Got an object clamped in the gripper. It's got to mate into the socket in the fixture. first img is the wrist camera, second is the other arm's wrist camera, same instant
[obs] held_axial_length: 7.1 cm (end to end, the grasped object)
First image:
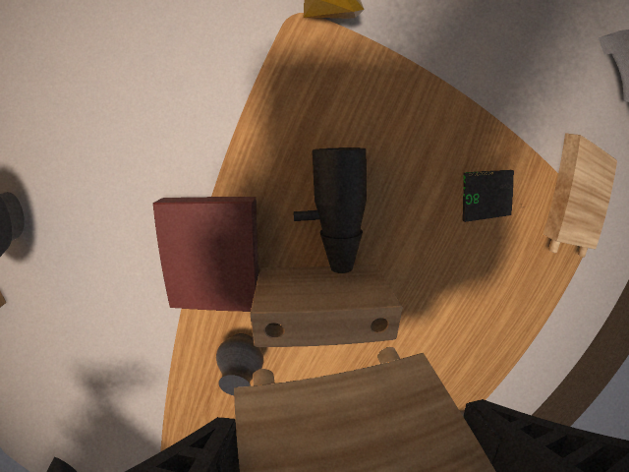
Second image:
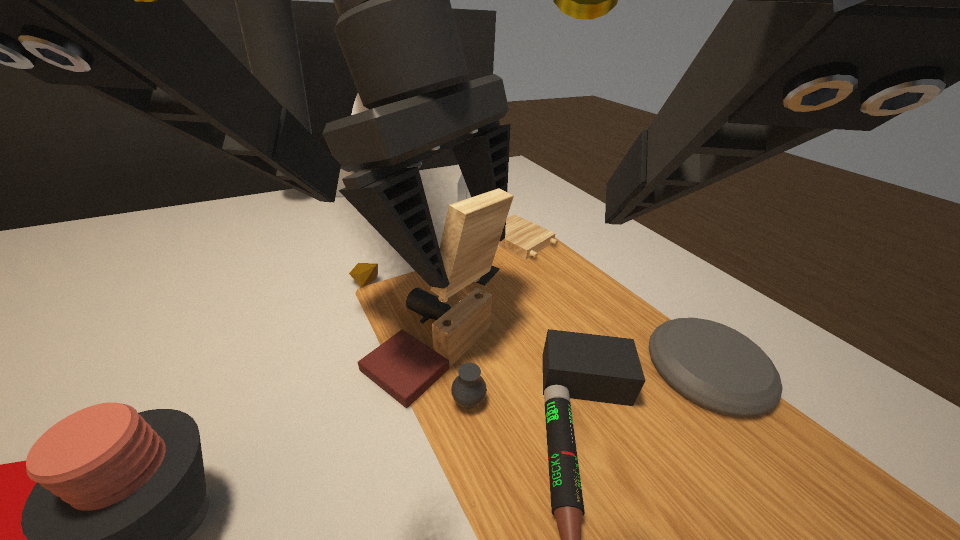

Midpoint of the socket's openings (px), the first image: (327, 329)
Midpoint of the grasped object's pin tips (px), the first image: (326, 364)
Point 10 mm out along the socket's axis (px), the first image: (331, 347)
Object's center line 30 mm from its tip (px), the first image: (357, 454)
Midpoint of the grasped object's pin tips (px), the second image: (459, 289)
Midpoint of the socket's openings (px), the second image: (463, 308)
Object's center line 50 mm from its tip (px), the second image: (476, 229)
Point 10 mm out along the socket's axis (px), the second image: (463, 298)
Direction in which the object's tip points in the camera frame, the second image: [-0.25, 0.80, 0.55]
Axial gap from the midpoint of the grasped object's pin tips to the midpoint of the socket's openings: 19.9 mm
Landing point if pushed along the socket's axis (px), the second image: (459, 309)
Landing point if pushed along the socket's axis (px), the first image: (320, 325)

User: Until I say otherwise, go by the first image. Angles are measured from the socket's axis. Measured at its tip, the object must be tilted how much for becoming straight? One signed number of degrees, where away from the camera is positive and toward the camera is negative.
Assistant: +10°

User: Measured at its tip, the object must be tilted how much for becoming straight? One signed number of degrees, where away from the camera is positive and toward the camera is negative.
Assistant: +10°

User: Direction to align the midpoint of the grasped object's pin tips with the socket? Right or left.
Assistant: Right

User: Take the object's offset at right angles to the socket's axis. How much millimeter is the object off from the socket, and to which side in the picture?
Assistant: 2.3 mm to the left

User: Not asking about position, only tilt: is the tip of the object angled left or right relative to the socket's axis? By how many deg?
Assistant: Left, 7°

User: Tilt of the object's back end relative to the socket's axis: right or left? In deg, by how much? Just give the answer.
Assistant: Right, 7°

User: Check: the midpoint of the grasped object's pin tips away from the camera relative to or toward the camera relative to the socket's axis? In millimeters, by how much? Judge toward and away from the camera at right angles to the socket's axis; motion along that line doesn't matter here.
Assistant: Toward, 2.1 mm

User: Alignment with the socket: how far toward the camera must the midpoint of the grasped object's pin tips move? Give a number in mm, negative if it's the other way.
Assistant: -2.1

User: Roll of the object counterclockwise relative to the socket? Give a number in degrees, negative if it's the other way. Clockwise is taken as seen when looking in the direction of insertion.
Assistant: 1

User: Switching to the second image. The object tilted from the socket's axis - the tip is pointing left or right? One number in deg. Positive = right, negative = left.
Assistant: -12

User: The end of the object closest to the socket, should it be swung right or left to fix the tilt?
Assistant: It should be swung right.

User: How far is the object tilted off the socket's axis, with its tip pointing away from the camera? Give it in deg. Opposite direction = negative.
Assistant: -1

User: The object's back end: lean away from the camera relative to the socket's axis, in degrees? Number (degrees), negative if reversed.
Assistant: 1
